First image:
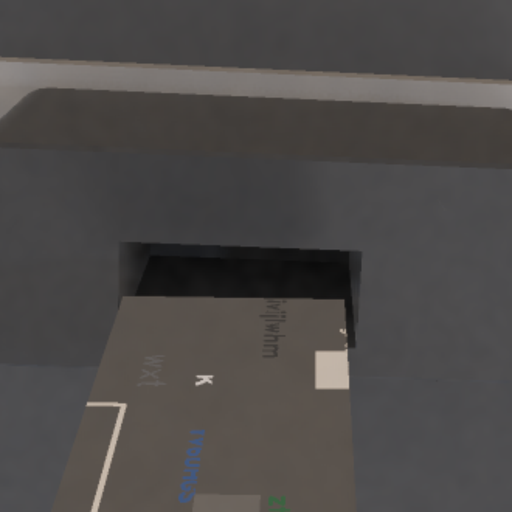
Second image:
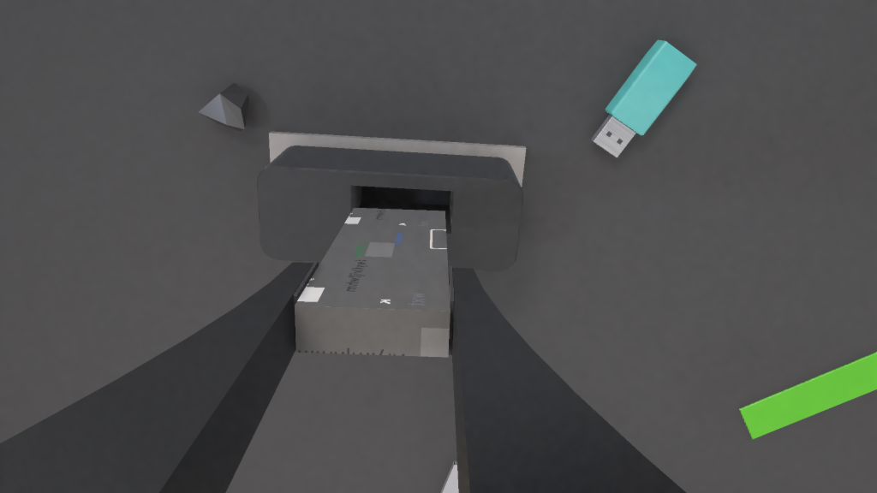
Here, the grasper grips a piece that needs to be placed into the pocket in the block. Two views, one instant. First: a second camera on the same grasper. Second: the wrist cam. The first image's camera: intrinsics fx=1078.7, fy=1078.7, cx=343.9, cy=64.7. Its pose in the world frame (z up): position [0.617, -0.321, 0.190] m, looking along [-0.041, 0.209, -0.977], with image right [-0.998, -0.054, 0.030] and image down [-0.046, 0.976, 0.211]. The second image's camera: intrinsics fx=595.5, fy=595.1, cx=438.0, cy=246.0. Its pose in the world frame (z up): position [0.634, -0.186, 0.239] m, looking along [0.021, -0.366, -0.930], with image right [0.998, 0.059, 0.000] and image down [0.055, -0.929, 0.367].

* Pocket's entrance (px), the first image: [239, 295]
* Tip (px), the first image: [233, 329]
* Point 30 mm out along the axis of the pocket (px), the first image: [223, 398]
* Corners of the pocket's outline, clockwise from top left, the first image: [118, 241], [362, 251], [356, 348], [117, 340]
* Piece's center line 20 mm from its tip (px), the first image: [222, 417]
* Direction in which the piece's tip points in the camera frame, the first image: [-0.03, -0.30, 0.96]
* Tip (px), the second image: [399, 223]
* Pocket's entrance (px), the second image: [401, 209]
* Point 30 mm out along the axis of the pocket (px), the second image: [396, 240]
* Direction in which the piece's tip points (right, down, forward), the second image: [0.00, -0.28, 0.96]
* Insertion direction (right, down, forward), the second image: [0.00, -0.37, 0.93]
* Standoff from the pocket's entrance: 12.8 mm
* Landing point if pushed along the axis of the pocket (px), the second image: [401, 211]
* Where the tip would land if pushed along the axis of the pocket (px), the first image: [239, 291]

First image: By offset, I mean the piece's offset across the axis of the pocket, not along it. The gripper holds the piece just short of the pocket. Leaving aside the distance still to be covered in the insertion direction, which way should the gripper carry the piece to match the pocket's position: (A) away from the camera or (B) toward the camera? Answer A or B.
A

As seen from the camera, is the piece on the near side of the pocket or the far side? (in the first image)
near

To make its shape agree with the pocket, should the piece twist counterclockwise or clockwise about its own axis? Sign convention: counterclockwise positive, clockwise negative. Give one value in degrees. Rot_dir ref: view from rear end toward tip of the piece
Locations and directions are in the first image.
-1

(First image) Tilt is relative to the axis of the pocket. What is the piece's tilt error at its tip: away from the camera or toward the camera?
The tip is off by 5° toward the camera.

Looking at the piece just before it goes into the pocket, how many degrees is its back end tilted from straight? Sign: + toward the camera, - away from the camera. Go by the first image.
-5°

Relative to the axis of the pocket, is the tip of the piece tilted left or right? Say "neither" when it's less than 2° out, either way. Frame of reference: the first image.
neither

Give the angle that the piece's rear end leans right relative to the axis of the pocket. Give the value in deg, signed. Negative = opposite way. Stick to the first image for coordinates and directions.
1

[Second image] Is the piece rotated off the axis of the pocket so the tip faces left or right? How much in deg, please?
1° right
